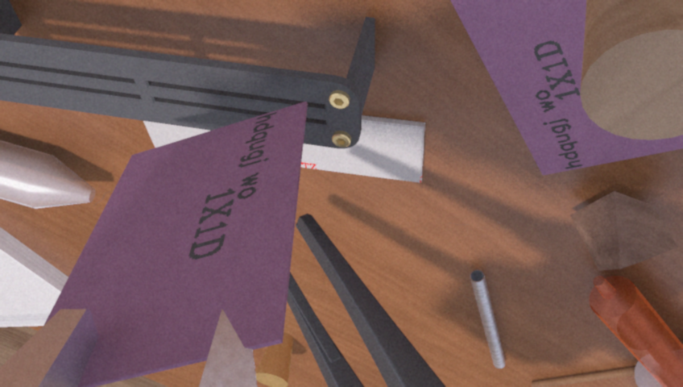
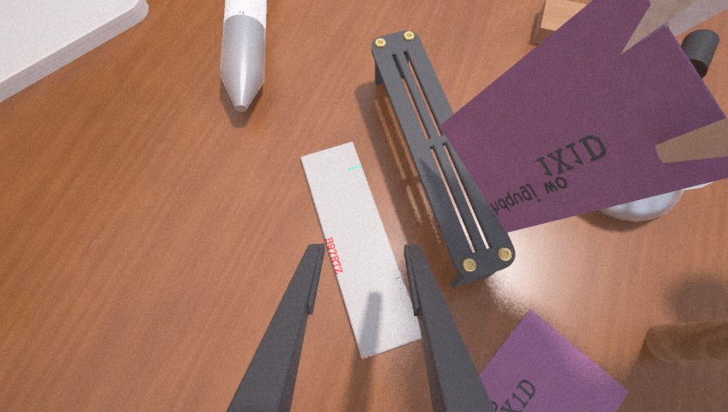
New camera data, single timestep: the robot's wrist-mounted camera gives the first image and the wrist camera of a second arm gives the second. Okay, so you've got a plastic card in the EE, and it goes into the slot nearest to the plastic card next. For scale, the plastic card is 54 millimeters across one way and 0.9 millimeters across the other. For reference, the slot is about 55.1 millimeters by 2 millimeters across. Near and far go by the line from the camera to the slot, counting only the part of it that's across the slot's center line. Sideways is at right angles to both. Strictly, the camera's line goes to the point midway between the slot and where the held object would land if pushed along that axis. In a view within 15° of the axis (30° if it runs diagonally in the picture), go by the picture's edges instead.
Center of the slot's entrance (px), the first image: (234, 96)

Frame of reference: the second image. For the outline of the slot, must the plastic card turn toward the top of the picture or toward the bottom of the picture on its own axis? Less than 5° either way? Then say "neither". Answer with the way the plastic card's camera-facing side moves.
Up

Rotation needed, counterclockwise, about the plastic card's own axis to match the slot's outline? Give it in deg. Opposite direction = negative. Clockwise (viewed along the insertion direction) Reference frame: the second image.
-19
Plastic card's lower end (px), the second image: (473, 178)
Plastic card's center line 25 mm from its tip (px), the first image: (201, 179)
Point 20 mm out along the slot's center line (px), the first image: (211, 145)
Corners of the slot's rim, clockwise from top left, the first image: (148, 82), (323, 105), (323, 110), (149, 87)

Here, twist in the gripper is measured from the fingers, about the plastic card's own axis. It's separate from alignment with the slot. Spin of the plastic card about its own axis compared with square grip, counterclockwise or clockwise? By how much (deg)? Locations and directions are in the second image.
19° counterclockwise
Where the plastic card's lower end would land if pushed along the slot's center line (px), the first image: (233, 95)
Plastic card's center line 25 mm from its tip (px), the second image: (512, 159)
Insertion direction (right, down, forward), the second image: [0.02, 0.36, 0.93]
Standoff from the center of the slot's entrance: 14.1 mm
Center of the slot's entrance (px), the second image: (465, 192)
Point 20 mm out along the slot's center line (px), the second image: (476, 173)
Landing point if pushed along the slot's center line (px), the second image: (465, 191)
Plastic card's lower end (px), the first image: (217, 129)

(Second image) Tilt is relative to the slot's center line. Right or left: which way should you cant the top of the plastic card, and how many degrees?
Left, 21 degrees

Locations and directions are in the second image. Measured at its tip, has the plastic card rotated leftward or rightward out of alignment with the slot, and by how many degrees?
Leftward, 21°
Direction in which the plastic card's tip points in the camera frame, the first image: [0.00, -0.58, 0.81]

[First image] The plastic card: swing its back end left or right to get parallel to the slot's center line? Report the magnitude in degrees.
3° left

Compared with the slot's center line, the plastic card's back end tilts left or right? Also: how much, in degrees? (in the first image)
3° right
